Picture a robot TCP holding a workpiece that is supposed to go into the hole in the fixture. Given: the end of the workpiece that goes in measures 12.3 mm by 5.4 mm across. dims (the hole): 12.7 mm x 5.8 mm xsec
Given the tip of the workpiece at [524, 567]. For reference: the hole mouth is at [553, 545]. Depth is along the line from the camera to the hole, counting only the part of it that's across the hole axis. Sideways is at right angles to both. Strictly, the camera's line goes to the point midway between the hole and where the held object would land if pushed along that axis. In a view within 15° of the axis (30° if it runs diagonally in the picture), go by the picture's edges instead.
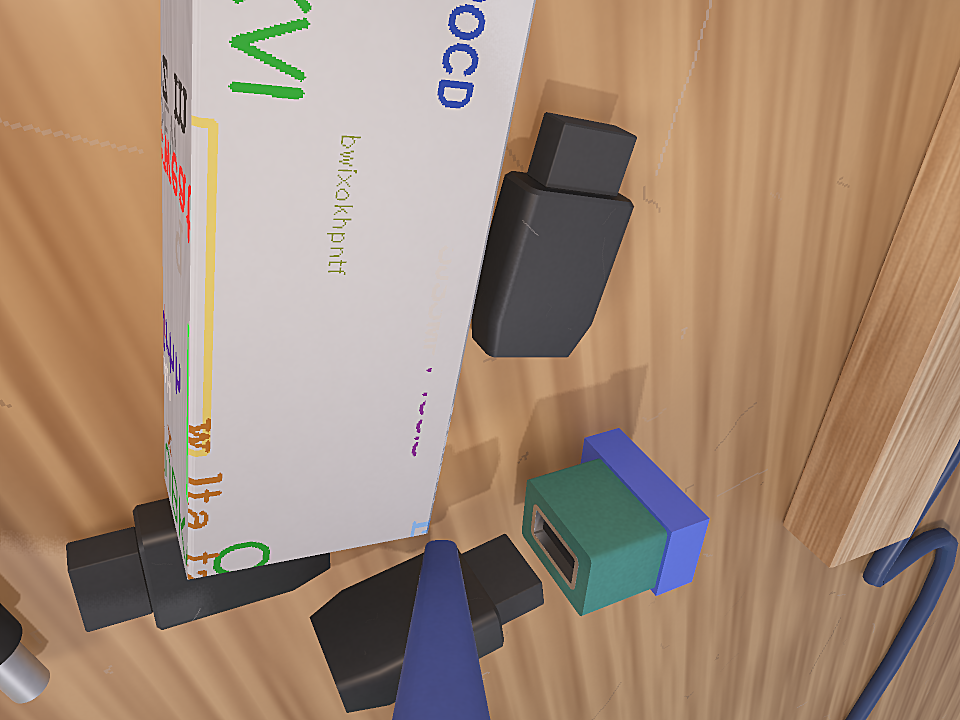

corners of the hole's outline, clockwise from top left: [536, 509], [575, 560], [571, 584], [533, 533]
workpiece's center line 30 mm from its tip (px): [354, 650]
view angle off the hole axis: 66°
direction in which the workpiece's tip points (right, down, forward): [0.89, -0.34, 0.31]
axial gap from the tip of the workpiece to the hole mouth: 6.4 mm
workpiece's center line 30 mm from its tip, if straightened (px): [349, 629]
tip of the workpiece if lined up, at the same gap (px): [520, 557]
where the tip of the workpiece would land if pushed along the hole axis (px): [558, 555]

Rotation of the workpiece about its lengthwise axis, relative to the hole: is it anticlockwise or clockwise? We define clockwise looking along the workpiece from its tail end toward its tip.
anticlockwise

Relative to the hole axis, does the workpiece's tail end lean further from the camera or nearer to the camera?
further

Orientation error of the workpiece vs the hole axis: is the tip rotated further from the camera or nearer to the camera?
nearer

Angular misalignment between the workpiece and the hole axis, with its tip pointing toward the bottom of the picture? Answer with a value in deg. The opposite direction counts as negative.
-6

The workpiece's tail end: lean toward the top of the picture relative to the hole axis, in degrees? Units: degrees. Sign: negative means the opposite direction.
-6

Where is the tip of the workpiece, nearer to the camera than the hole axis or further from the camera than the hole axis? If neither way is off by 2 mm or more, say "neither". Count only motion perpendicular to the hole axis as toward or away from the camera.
neither
